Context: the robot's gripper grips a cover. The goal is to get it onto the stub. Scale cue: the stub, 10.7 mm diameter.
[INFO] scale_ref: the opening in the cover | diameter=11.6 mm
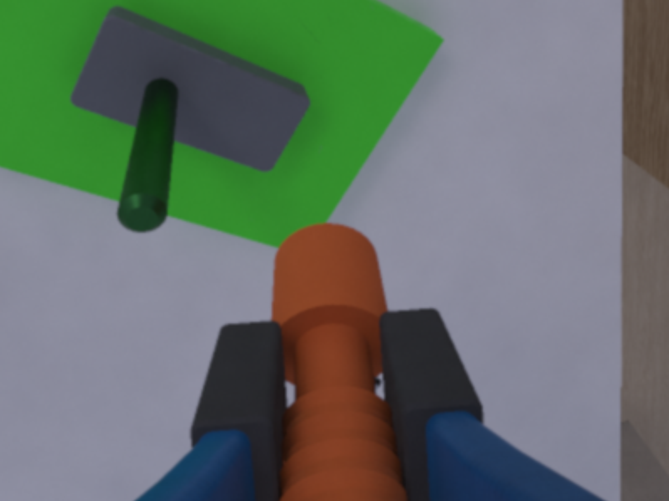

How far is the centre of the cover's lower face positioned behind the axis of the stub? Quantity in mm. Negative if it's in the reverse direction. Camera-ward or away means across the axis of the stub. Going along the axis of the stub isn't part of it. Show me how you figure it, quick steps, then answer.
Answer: Leading end at (325, 263), stub at (141, 219)
Gap along the axis ≈ 14.7 mm
Pushed straight on, it lands at (312, 218)
Its miss has a component of 19.6 px away from the viewer
Scale that way ≈ 3.53 px/mm
Offset = 19.6 / 3.53 = 5.6 mm
So: 5.6
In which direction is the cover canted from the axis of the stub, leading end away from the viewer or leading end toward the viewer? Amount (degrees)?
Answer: away, 1 degree
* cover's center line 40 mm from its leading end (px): (340, 472)
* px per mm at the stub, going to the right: 4.8
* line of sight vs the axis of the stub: 39 degrees
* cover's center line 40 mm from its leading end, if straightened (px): (385, 468)
